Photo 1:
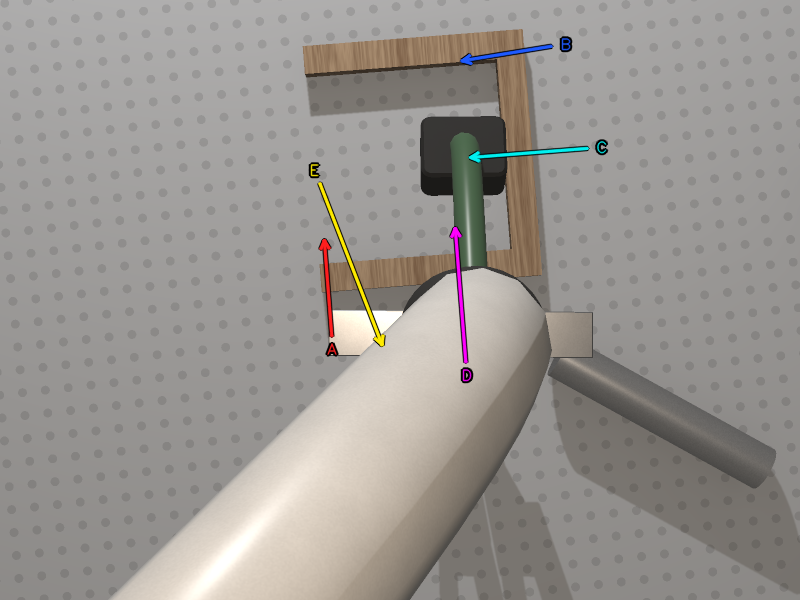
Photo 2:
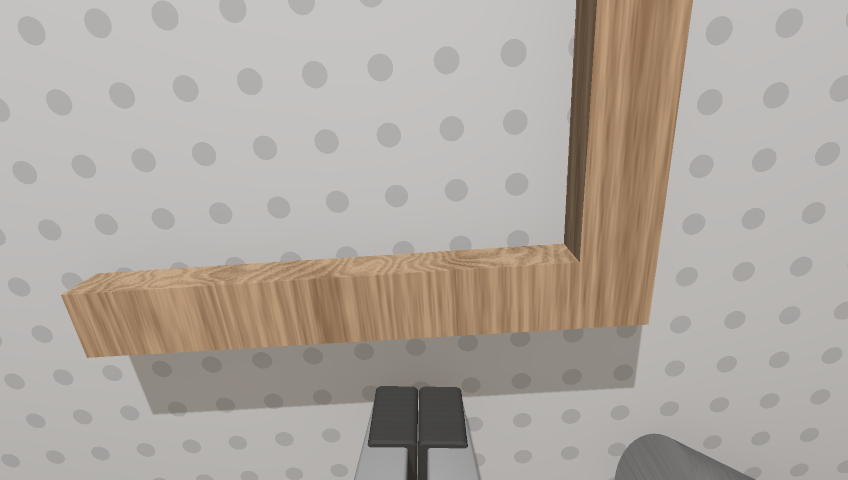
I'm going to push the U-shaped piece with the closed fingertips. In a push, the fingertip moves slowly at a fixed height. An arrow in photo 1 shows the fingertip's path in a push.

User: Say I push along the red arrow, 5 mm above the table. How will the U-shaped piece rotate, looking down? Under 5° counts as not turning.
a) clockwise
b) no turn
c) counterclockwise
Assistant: a
